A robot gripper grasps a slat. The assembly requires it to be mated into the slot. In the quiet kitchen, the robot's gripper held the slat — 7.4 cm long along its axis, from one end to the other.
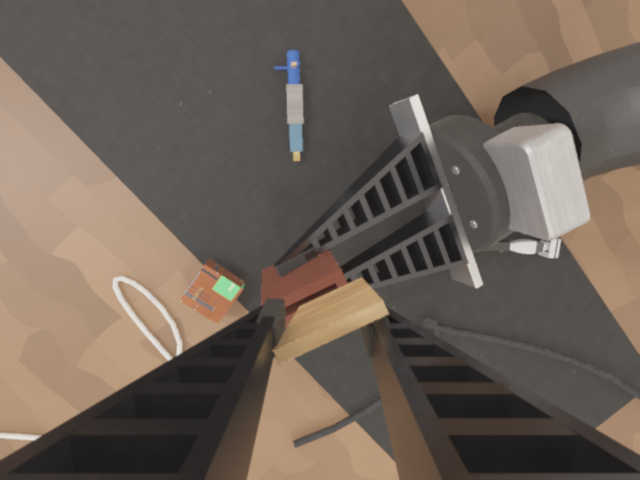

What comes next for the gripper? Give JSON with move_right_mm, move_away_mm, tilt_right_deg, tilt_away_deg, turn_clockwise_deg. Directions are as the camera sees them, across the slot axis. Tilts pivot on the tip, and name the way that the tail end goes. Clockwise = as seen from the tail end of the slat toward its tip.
{"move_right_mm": -11.9, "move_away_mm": 1.7, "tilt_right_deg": 5, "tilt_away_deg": 18, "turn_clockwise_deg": 0}
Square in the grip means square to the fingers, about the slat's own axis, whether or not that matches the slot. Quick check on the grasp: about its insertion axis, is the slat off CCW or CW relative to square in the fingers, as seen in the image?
CCW
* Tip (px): (332, 295)
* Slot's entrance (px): (307, 301)
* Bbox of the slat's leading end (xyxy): [299, 277, 365, 314]
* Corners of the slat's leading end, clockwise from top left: (299, 306), (361, 277), (365, 285), (303, 314)
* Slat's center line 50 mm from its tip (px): (331, 315)
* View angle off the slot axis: 25°
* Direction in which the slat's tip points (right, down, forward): [0.04, 0.02, 1.00]
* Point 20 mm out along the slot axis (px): (312, 320)
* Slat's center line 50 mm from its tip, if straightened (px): (358, 356)
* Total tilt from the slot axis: 19°
